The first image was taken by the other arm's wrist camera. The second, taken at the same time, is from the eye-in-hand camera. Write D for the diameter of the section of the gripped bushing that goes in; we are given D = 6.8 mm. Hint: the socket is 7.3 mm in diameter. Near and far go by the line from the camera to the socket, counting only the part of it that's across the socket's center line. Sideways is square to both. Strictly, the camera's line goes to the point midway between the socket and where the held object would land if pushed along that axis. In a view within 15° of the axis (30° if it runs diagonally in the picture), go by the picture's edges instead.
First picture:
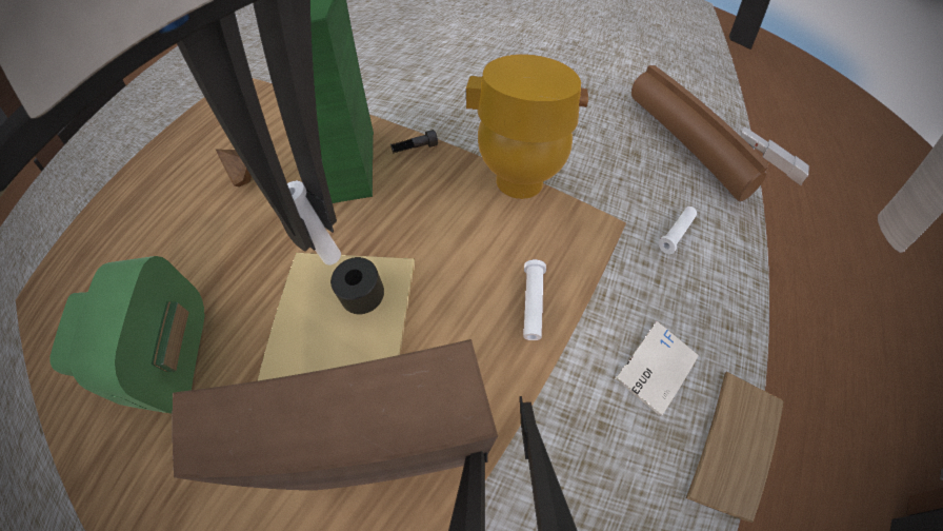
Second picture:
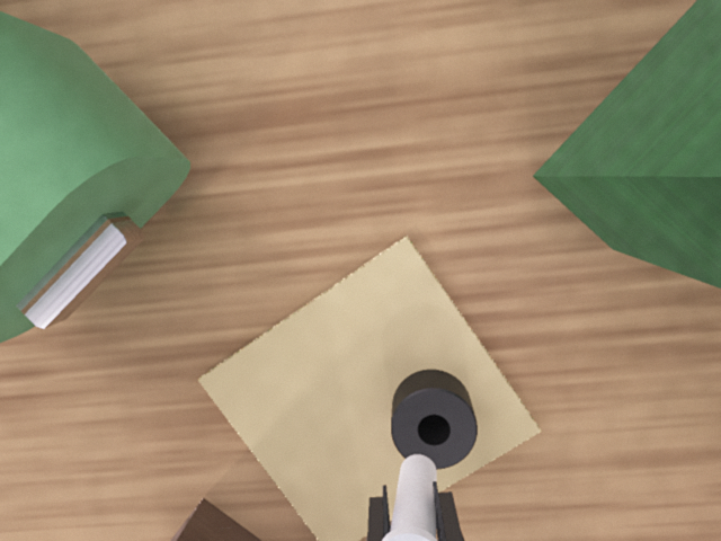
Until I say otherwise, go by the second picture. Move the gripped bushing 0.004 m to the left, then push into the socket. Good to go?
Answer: Not yet. That move goes the wrong way. Swing the gripped bushing's rear end 2.7 degrees to the right and 6.0 degrees away from the viewer, pivoting on its tip. Shift the gripped bushing 0.004 m to the right. Then push it straight in.
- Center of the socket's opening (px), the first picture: [353, 277]
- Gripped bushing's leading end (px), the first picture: [331, 256]
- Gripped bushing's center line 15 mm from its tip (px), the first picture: [313, 229]
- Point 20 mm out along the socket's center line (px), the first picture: [338, 247]
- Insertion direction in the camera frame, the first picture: [0.00, 0.54, 0.84]
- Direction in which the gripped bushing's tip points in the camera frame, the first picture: [0.12, 0.55, 0.83]
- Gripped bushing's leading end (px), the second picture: [418, 472]
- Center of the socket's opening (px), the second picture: [433, 430]
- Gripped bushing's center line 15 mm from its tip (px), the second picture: [415, 509]
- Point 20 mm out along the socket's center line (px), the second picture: [438, 475]
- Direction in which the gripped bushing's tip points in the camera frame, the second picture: [0.13, -0.06, 0.99]
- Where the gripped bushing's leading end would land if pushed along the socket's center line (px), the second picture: [416, 429]
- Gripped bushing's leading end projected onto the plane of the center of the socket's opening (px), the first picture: [346, 284]

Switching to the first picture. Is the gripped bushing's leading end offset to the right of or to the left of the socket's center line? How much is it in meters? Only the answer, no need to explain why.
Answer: 0.004 m left

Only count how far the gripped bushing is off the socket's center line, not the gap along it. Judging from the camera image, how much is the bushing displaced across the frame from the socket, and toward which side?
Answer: 4 mm toward the left
